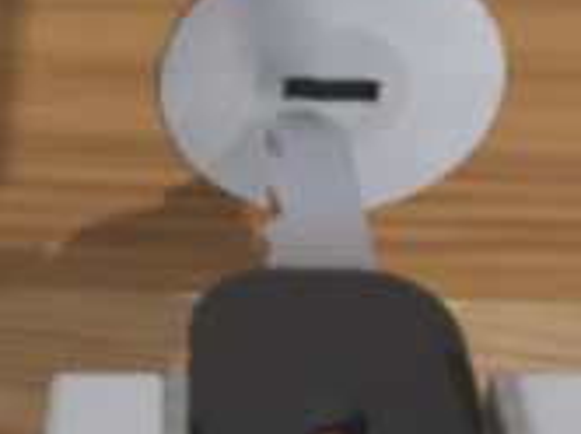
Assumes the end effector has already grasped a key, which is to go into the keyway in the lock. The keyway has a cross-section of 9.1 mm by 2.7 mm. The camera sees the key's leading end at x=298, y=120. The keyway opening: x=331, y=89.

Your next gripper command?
Tilt the key's back end 10 degrees away from the viewer, pivoting on its tip. Roll it 2 degrees clockwise, as seen from its back end. Shift the key 3.5 mm to the right and 1.0 mm toward the viewer. Then slide it straight in.
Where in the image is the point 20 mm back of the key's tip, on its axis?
x=313, y=257
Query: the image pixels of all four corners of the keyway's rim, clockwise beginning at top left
x=284, y=76, x=381, y=79, x=377, y=102, x=281, y=99
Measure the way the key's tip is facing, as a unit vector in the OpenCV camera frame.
[0.03, -0.38, 0.92]
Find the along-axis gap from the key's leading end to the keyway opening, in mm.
2.5
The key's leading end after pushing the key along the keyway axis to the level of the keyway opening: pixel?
x=295, y=103
